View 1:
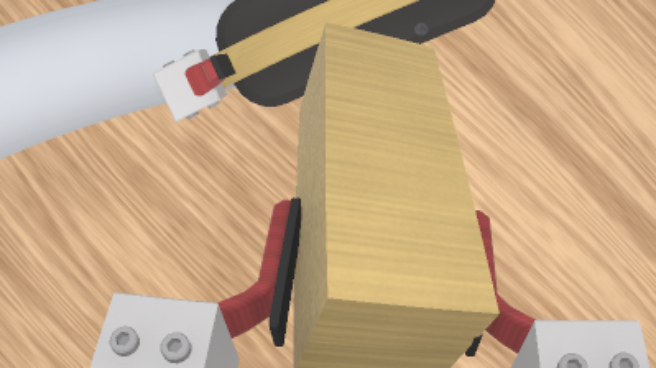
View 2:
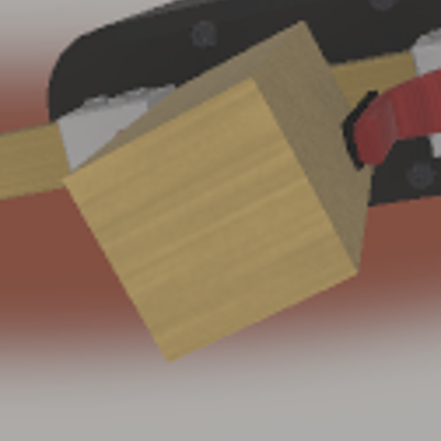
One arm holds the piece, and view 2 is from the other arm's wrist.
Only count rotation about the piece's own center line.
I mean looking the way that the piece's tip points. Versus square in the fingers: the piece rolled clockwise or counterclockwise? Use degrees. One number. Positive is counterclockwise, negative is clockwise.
-15.8
